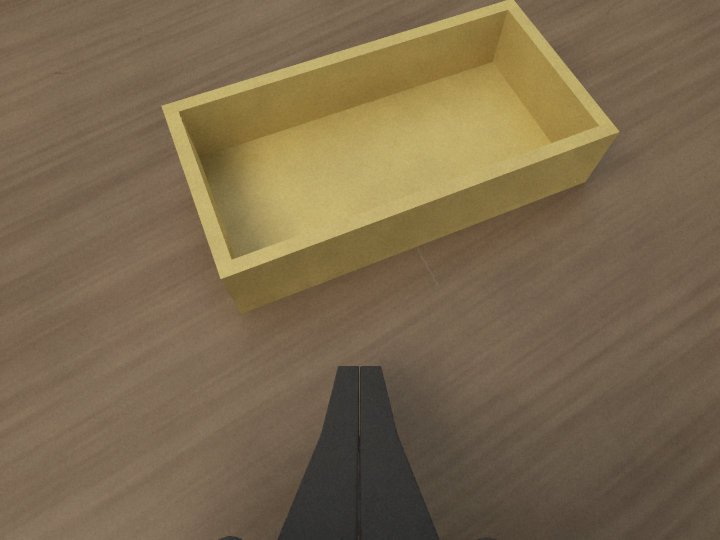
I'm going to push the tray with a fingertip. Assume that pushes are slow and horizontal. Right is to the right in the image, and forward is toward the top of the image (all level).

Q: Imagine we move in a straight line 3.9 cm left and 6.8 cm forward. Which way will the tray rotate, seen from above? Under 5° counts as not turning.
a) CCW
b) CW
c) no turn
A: b

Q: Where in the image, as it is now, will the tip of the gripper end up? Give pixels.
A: (229, 151)

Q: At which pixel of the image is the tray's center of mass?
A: (385, 153)
